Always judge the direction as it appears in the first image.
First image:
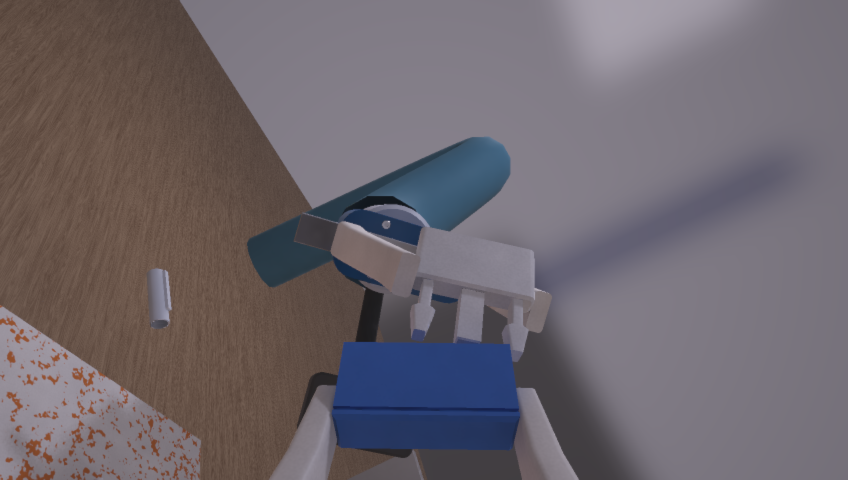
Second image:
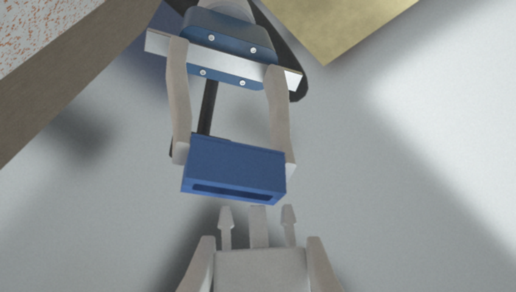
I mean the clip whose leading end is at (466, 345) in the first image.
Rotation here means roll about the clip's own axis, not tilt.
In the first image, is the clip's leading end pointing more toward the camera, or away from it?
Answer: Toward
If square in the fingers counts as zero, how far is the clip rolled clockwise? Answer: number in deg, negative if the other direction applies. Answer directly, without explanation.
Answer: -11
